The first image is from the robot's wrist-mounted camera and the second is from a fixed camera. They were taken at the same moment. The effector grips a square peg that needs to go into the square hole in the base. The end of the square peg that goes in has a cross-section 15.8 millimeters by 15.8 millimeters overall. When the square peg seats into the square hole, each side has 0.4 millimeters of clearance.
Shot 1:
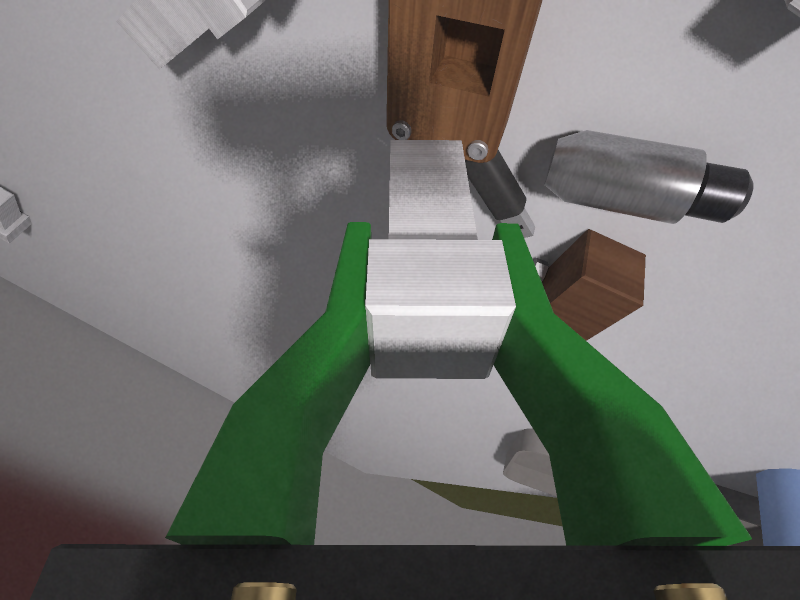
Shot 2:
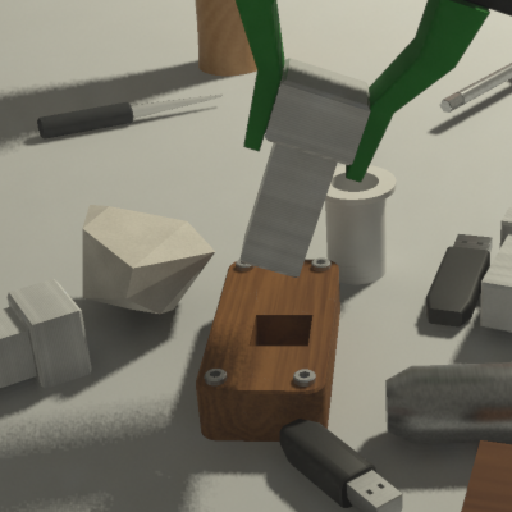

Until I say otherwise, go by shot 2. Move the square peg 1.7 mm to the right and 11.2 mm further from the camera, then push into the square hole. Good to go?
No. Tilt the square peg's back end 19.9° to the left and 2.6° nearer to the camera, pivoting on its tip. Roll it 2.5° clockwise, as seen from its back end. Then make that move, and push it straight in.

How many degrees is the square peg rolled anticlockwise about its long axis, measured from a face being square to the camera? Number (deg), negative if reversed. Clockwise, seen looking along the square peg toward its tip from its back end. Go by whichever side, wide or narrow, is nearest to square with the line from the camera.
4.2
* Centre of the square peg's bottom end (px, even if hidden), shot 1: [423, 167]
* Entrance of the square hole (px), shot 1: [464, 58]
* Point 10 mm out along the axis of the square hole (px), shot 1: [453, 78]
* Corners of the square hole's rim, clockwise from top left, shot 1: [436, 15], [504, 29], [489, 96], [429, 82]
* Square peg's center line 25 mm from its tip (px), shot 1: [428, 242]
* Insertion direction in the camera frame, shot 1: [0.34, -0.79, 0.52]
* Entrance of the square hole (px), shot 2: [281, 330]
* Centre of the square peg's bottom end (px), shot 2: [270, 258]
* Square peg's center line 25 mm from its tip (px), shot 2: [297, 173]
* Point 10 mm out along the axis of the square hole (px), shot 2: [279, 300]
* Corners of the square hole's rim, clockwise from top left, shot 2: [256, 314], [312, 314], [308, 346], [248, 346]
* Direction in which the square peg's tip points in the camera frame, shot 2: [-0.30, 0.85, 0.43]
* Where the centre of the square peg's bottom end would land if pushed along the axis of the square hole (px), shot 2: [276, 352]
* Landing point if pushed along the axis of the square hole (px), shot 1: [456, 100]
